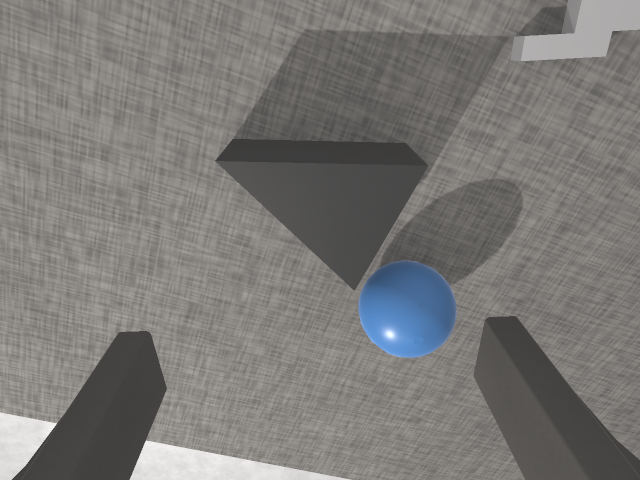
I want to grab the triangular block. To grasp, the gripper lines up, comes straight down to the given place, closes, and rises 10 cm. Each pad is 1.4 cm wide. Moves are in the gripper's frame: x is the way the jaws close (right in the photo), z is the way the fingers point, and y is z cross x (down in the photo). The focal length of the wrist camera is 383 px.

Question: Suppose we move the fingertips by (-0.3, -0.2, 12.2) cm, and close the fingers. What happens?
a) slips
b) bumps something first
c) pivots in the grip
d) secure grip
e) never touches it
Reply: b

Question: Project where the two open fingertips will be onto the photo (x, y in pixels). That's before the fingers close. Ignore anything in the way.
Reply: (239, 176) and (375, 171)

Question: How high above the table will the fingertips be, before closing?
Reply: 2.4 cm

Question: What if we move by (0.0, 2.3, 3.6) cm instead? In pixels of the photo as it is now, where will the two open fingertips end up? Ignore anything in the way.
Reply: (214, 333) and (422, 324)

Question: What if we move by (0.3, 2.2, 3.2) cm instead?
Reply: (222, 337) and (437, 329)
